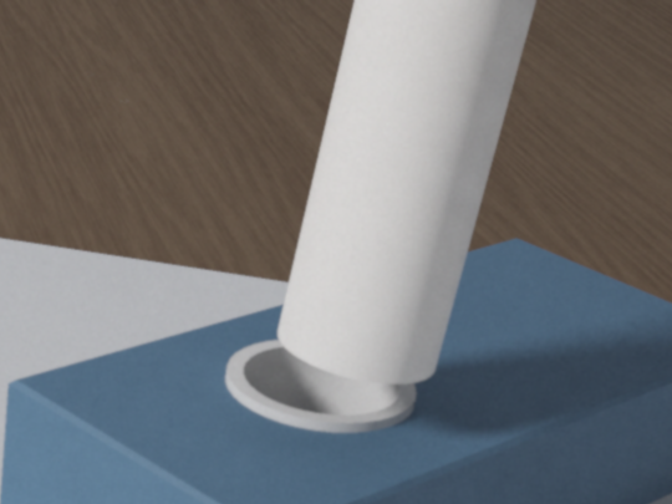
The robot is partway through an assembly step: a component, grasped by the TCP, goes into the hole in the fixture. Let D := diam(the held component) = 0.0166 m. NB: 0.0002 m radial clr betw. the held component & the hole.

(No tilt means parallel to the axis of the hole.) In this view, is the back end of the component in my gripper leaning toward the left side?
No
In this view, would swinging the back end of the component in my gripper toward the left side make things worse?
No
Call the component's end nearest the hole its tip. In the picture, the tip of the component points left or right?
left
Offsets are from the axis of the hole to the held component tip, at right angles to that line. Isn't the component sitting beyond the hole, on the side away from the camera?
No
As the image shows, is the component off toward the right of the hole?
Yes
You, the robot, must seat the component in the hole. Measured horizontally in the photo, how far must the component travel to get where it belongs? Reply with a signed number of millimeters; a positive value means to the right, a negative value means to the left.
-3 mm
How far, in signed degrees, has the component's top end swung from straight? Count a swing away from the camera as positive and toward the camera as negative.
+3°
